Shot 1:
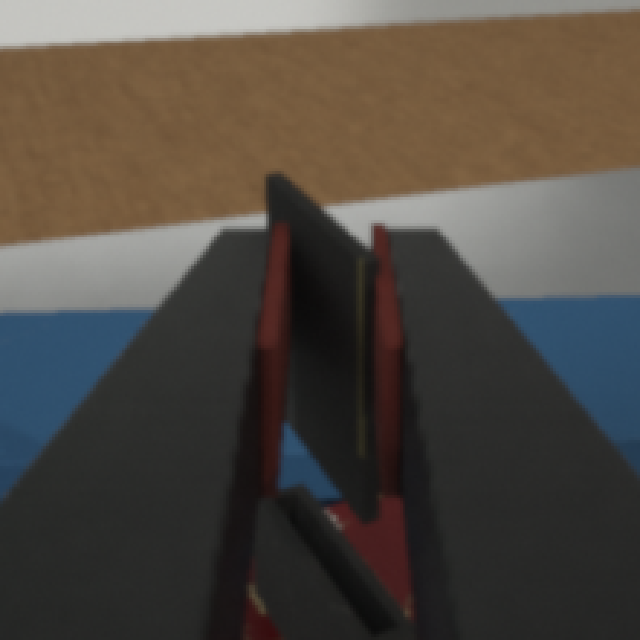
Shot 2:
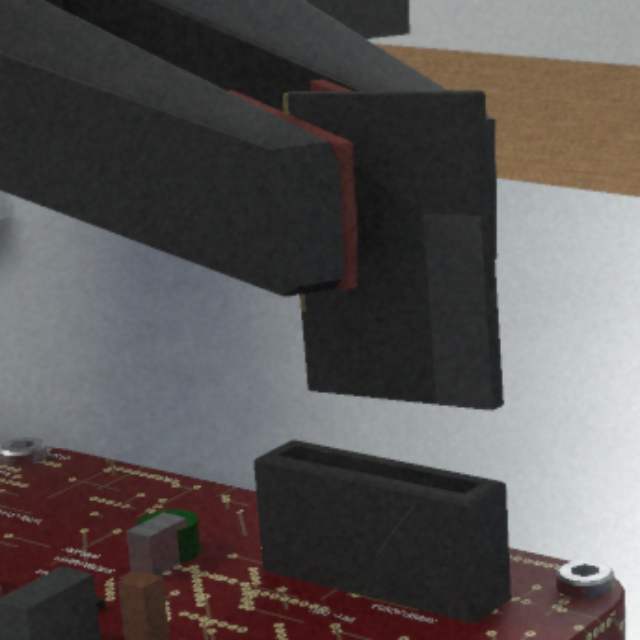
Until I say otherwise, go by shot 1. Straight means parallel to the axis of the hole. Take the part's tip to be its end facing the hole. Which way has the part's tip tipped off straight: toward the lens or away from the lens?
Away from the lens, by 5°.
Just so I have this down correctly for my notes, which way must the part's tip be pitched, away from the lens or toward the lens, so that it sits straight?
Toward
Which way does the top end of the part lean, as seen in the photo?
Left
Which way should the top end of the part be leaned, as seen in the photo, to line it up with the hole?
Right
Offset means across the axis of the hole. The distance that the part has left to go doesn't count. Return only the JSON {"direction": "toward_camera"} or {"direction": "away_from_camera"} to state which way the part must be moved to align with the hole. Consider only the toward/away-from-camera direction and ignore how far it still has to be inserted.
{"direction": "toward_camera"}
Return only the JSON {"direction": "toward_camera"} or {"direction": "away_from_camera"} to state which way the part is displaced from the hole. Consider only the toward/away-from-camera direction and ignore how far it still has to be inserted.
{"direction": "away_from_camera"}
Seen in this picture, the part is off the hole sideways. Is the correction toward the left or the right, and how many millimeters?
Toward the right, 1 mm
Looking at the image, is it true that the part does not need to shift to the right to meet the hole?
No
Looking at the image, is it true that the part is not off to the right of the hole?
Yes
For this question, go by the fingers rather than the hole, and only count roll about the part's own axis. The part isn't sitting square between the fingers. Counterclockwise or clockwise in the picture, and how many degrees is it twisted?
Counterclockwise, 27°
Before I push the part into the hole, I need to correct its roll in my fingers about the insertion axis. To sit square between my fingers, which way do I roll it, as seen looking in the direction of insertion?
Clockwise
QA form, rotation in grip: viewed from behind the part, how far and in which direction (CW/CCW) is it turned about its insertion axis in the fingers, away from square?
27° CCW
